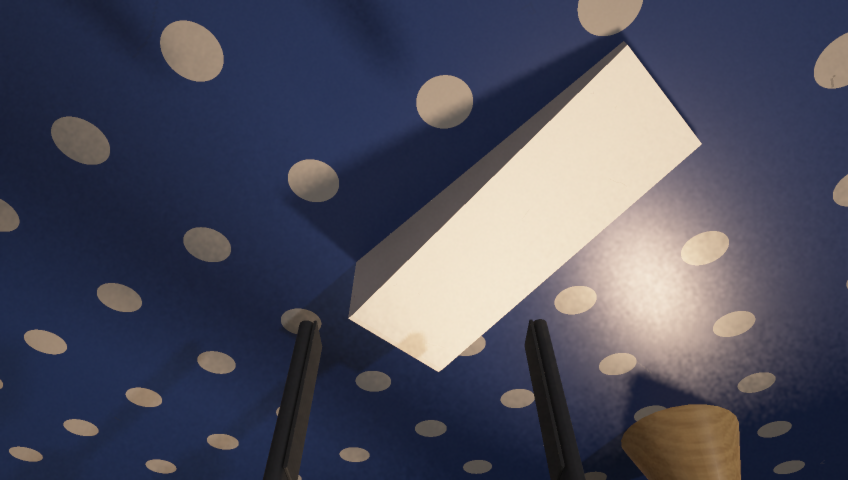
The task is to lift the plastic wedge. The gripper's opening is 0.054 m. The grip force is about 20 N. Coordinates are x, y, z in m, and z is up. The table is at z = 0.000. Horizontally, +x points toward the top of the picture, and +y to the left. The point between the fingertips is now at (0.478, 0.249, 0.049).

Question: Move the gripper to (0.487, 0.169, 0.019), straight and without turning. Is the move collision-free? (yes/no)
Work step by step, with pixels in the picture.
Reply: Path of the gripper's tip: (423, 333) to (694, 230)
Height above the table: 0.049 m to 0.019 m
Nothing is in the way.
Answer: yes

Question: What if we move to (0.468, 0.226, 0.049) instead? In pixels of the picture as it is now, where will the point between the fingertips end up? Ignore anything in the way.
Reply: (508, 356)

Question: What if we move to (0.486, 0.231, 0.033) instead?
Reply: (491, 267)

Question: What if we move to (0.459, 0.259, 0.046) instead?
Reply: (389, 367)
